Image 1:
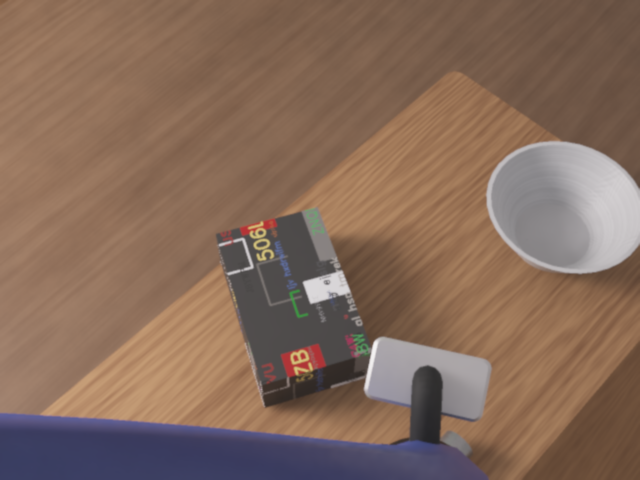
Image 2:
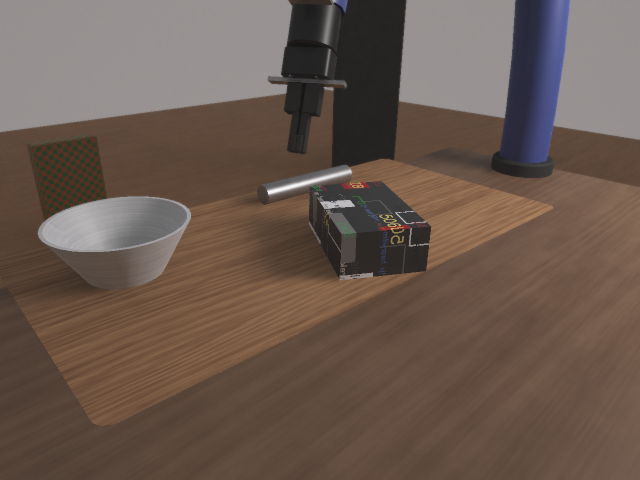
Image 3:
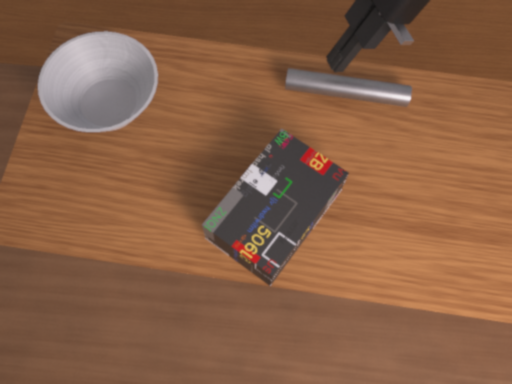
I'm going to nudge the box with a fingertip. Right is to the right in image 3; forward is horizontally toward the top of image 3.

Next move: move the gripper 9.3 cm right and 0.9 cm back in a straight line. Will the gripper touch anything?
No.
